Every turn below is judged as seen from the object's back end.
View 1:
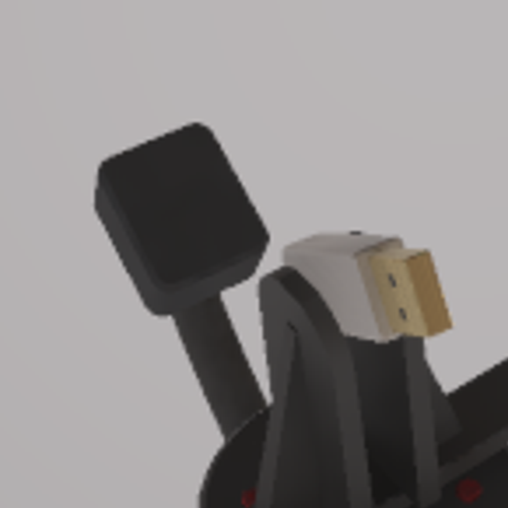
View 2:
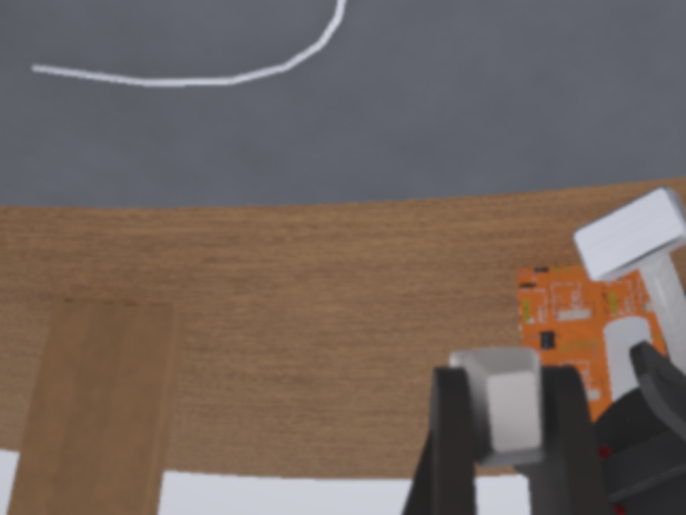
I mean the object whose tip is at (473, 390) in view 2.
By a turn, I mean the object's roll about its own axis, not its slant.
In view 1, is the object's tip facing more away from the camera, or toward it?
Toward
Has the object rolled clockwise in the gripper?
No
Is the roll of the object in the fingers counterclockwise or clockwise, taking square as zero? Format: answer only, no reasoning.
Counterclockwise
